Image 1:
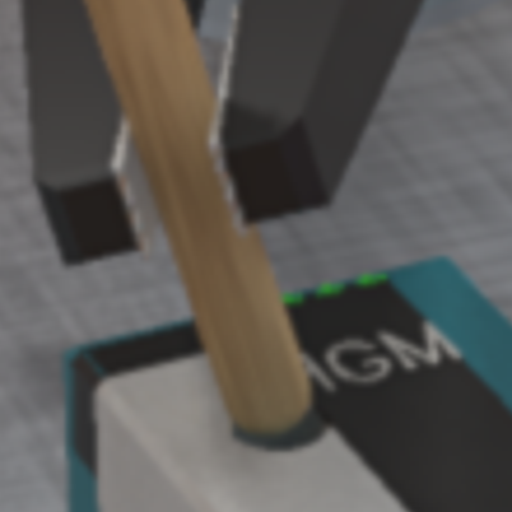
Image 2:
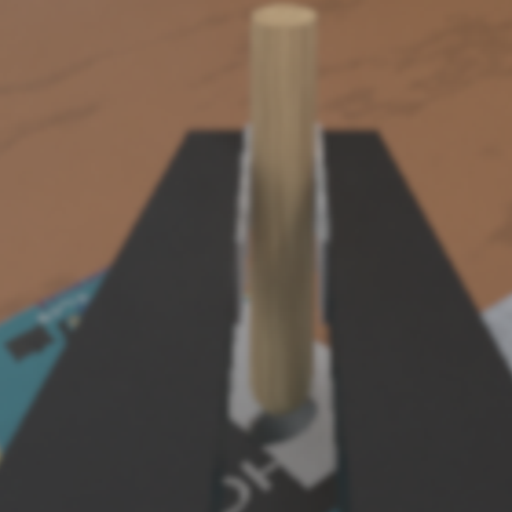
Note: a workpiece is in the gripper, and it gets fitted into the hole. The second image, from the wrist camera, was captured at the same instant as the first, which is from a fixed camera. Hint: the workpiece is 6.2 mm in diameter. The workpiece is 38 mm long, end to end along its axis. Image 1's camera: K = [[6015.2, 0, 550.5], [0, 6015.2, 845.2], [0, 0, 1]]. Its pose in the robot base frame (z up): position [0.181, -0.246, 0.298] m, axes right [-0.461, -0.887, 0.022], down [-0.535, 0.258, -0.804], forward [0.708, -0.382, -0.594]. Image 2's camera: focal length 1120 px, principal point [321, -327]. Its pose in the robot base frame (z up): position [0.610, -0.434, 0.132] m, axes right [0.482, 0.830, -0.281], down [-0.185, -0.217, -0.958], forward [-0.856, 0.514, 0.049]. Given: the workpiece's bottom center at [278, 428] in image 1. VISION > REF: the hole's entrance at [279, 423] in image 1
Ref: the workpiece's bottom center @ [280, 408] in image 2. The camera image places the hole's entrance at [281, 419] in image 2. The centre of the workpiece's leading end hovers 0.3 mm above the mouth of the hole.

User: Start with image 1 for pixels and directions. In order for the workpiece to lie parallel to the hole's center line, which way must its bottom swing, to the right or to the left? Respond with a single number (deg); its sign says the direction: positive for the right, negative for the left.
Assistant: -16
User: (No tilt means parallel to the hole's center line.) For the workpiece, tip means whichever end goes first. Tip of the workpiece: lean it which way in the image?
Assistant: Left
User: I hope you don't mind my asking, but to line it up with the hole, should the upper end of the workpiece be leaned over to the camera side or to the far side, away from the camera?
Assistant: Camera side
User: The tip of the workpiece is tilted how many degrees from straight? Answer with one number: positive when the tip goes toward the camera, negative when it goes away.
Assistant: +5°
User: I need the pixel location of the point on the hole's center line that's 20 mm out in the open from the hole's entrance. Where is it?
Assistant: [277, 175]
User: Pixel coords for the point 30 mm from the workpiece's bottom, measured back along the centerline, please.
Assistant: [150, 48]
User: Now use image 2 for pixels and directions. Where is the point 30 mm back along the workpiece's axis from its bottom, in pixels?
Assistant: [283, 97]
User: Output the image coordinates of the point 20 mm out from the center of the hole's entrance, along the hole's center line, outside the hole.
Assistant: [223, 212]
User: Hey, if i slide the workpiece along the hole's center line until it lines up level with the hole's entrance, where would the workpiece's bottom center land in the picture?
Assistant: [281, 412]
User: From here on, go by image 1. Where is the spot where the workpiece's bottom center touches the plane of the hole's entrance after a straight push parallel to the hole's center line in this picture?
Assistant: [278, 432]
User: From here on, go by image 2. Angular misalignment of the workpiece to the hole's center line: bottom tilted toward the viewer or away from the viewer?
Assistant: away
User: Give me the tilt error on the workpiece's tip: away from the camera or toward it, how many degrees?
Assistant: Away from the camera, 7°
